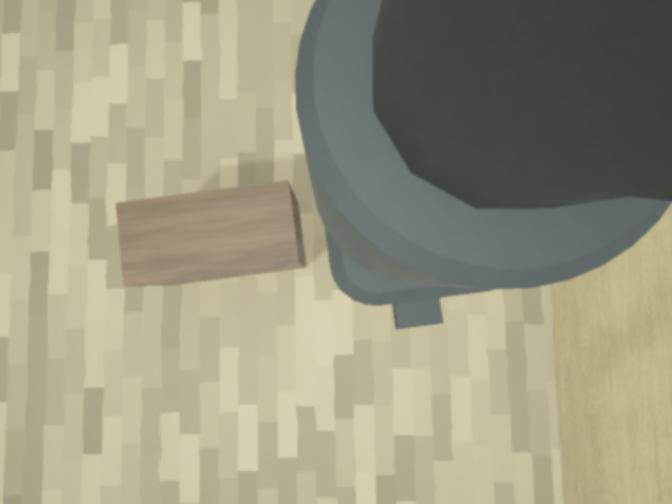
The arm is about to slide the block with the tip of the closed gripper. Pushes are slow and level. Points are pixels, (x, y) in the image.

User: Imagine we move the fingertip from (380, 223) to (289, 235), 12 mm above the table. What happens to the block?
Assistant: It slides along with almost no turn.
